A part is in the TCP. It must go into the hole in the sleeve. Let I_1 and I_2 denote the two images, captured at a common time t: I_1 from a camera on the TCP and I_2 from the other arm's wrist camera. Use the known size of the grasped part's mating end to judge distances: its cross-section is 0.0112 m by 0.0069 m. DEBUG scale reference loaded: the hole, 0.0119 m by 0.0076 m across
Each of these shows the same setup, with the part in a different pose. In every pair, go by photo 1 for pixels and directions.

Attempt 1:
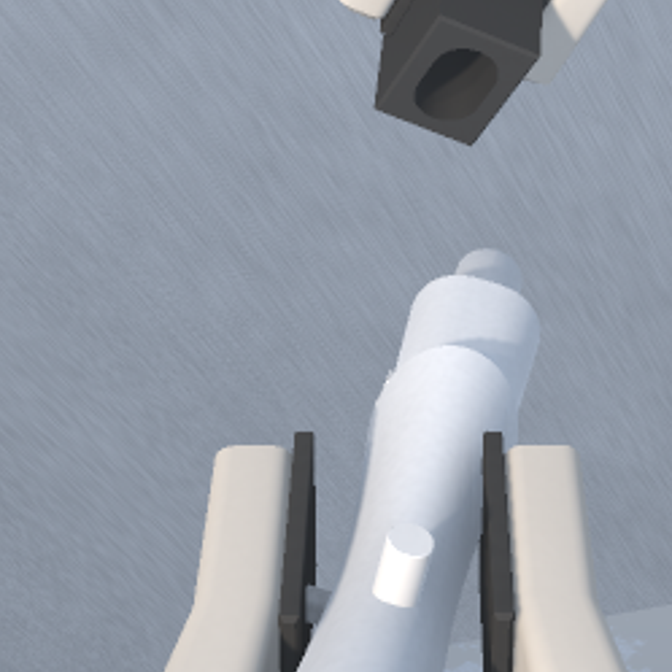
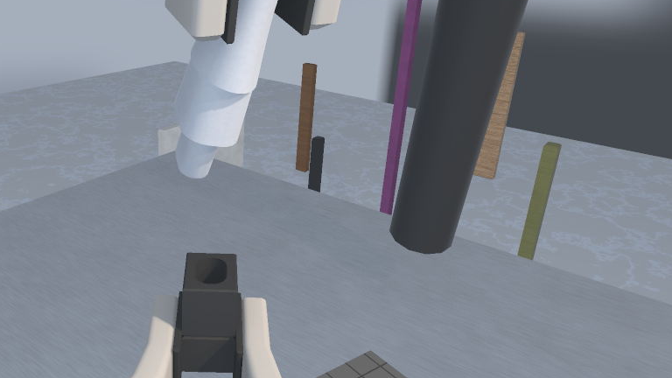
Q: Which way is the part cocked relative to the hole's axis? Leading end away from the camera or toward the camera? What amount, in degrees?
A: Away, 19.4 deg
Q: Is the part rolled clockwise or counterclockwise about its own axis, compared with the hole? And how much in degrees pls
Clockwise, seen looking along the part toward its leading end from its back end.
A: Counterclockwise, 15.7 deg
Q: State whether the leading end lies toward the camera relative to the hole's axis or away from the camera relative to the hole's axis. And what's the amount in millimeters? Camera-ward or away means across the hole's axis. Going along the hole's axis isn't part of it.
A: Away, 2.7 mm
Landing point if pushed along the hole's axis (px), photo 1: (494, 105)

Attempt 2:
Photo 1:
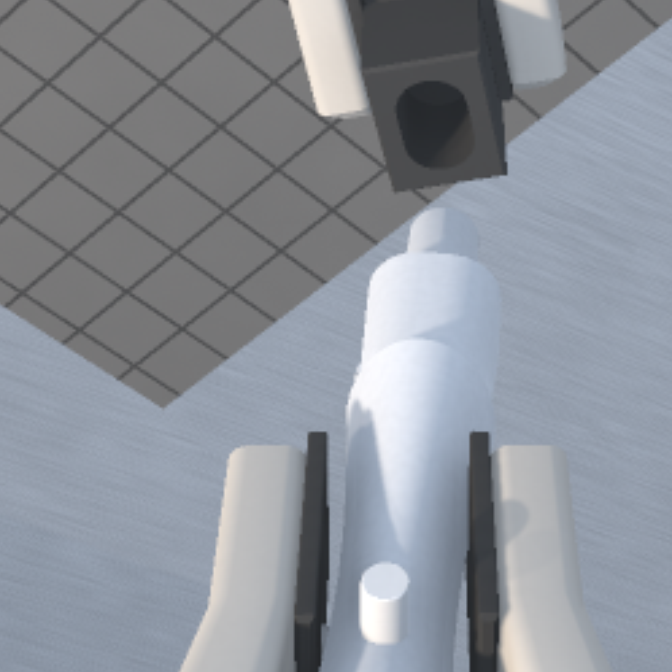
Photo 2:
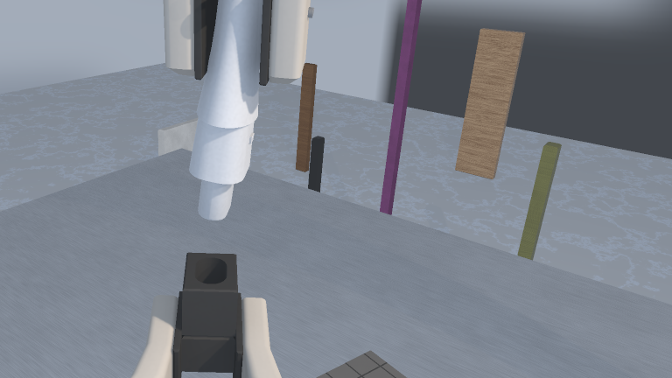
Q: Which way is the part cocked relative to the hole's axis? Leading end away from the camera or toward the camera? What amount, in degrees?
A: Away, 3.0 deg
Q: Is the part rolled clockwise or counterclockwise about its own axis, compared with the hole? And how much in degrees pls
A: Clockwise, 12.1 deg
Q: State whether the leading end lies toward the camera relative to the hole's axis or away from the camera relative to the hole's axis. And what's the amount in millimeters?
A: Away, 5.2 mm
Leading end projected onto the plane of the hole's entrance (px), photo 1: (442, 164)

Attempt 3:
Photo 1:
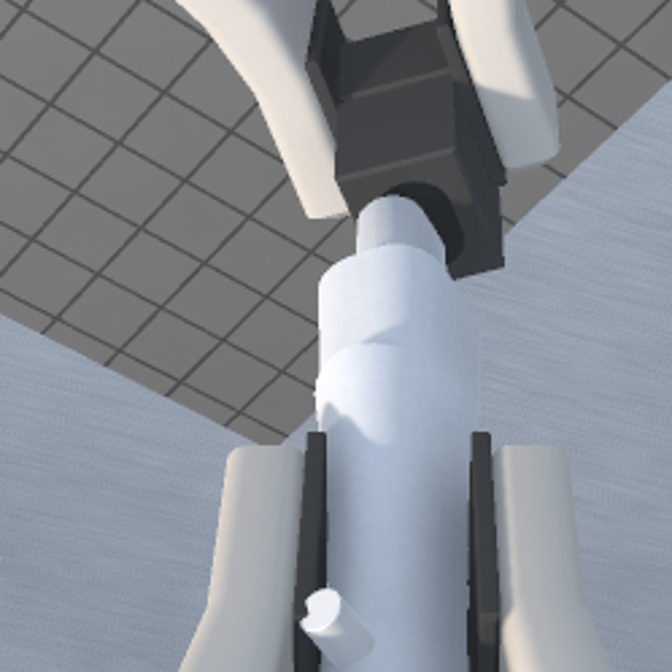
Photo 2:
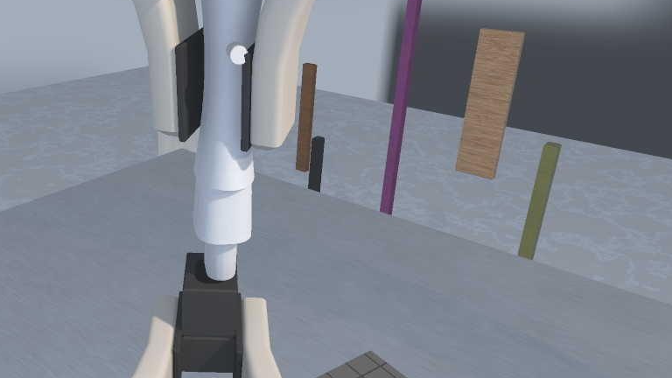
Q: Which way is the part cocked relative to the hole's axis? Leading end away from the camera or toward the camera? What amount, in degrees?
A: Away, 0.4 deg
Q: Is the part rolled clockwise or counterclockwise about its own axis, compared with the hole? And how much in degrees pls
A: Counterclockwise, 7.8 deg
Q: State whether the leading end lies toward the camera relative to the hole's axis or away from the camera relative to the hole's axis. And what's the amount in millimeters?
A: Away, 0.5 mm
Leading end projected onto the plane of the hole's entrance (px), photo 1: (401, 230)

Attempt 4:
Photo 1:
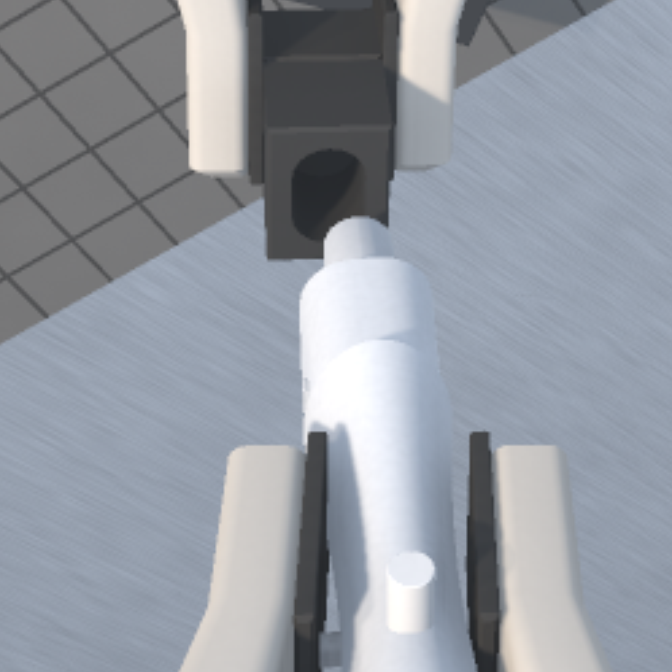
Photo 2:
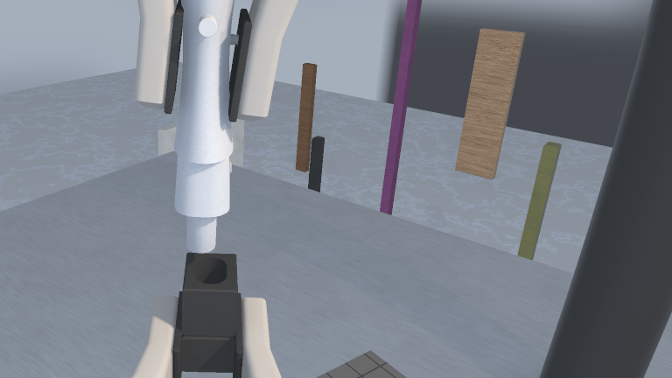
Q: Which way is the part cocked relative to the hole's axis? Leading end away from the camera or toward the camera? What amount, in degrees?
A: Away, 2.4 deg
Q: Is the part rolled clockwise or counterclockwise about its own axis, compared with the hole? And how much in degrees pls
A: Counterclockwise, 1.9 deg
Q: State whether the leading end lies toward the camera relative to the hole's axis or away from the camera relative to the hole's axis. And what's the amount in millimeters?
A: Away, 4.1 mm
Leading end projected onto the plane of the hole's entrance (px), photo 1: (353, 225)

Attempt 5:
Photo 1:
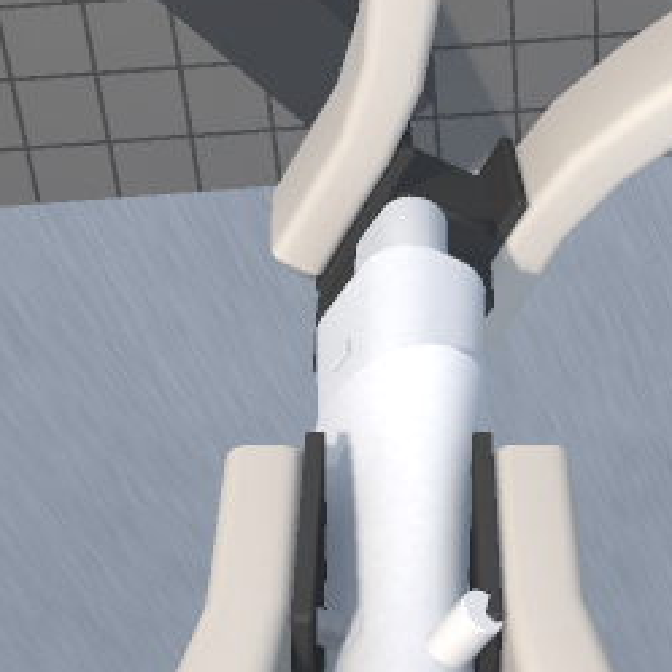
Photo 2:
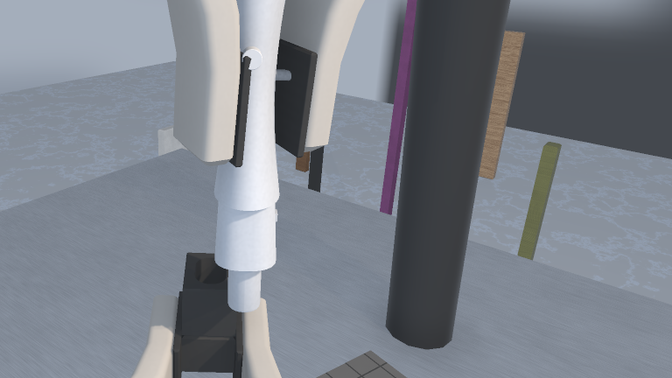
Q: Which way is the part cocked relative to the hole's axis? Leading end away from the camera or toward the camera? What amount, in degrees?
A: Toward, 3.7 deg
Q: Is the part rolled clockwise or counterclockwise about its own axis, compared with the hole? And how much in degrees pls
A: Clockwise, 1.5 deg
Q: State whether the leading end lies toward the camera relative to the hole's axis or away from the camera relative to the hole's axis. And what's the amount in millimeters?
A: Toward, 14.9 mm
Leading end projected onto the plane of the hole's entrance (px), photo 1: (400, 228)

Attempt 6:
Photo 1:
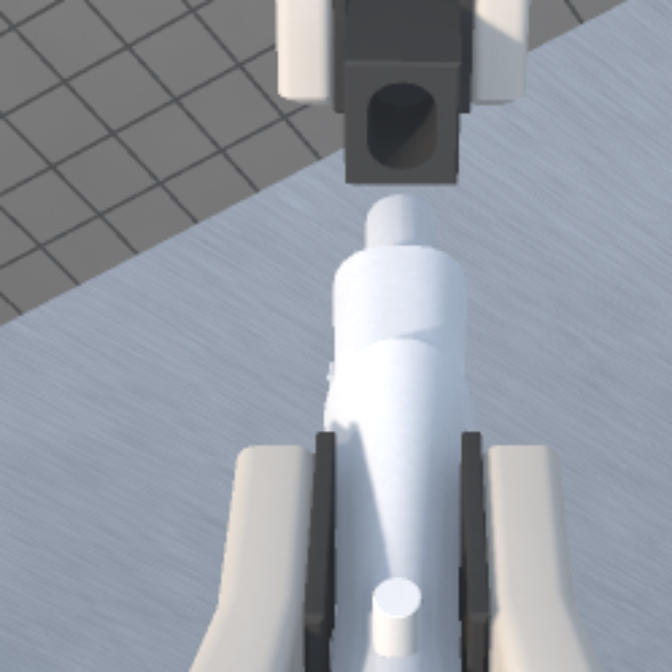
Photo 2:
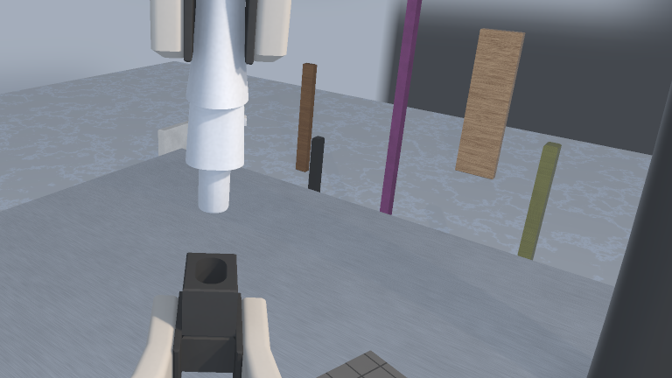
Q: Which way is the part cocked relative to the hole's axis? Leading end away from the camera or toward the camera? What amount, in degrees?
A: 0.0 deg
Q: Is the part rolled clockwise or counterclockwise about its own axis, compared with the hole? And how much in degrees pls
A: 0.0 deg
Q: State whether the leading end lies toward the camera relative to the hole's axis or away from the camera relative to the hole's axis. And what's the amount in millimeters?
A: 0.0 mm
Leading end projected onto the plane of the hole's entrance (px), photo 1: (402, 126)
